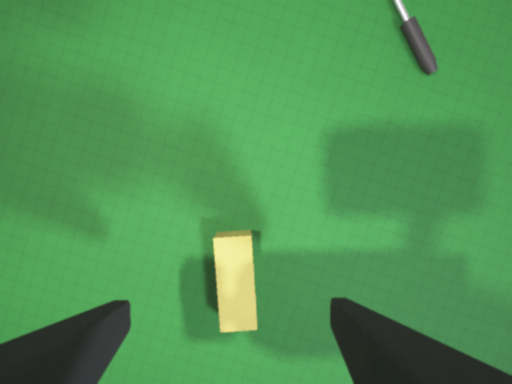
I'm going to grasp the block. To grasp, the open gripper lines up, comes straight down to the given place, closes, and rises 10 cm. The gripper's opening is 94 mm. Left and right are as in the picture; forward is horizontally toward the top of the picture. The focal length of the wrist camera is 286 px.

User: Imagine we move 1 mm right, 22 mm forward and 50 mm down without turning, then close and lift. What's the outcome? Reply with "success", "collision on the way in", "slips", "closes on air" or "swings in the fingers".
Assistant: success

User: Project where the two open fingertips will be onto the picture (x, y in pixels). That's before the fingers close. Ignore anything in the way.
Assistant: (164, 243) and (311, 242)
